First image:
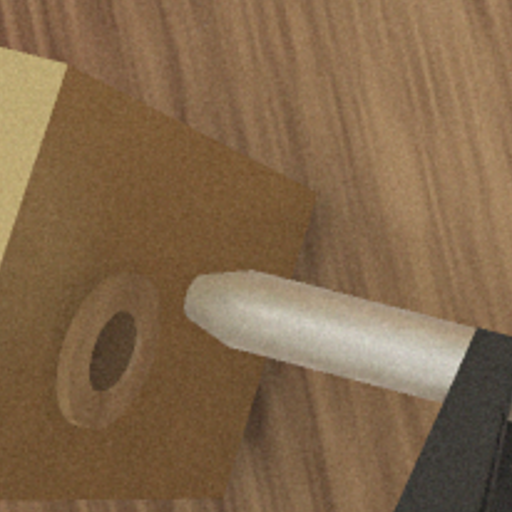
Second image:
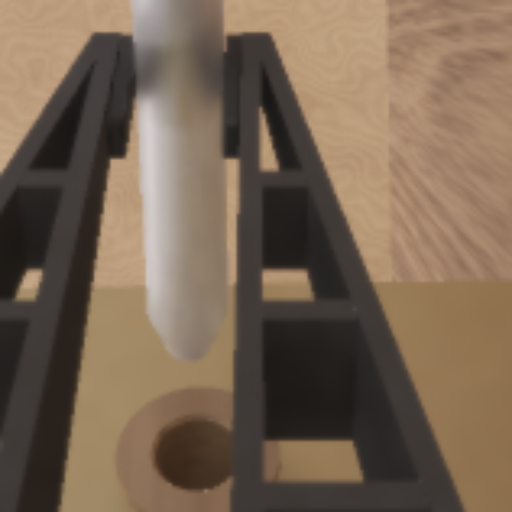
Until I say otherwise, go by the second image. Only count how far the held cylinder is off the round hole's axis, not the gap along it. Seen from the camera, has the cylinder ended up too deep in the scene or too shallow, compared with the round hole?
Too deep

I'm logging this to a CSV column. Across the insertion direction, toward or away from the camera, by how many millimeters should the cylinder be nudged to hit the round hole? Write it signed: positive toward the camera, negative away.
9.4

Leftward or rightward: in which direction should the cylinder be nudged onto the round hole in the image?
Rightward

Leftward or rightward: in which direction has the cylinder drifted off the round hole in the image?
Leftward
